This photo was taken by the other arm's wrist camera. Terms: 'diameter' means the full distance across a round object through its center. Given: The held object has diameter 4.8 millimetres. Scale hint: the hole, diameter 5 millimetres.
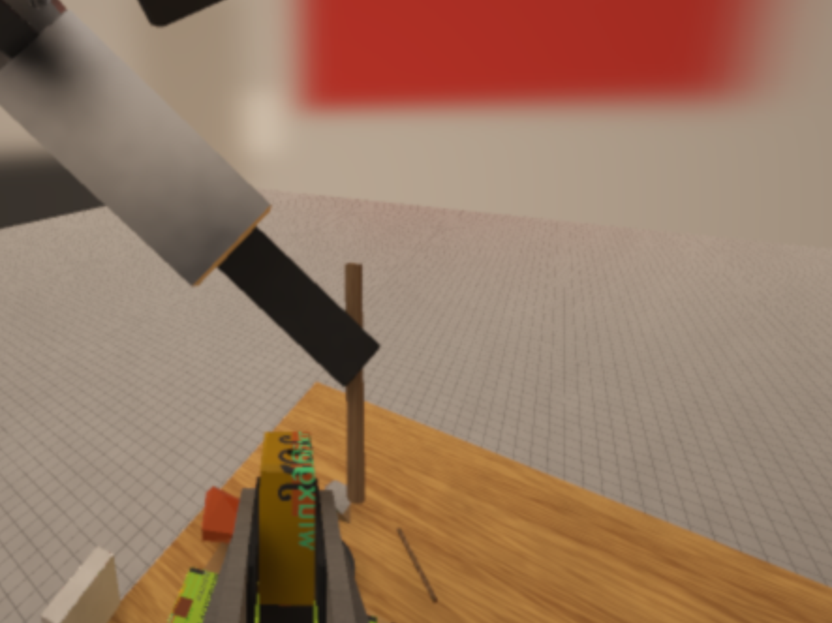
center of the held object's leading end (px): (356, 498)
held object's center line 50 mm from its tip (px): (353, 303)
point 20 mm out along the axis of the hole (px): (294, 387)
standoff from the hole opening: 0 mm
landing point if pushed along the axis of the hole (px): (356, 499)
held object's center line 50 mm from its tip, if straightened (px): (355, 305)
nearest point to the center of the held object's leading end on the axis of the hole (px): (293, 451)
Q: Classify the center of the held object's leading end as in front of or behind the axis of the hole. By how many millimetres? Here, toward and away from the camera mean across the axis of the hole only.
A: in front, 19 mm
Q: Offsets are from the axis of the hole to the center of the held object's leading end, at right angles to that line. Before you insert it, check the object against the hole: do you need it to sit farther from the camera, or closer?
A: Farther
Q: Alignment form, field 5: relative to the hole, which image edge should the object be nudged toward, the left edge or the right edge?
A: Left edge
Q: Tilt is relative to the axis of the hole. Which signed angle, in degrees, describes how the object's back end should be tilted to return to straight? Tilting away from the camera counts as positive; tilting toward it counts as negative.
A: -2.6°
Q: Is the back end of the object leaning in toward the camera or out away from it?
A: away
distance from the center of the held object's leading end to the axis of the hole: 26 mm
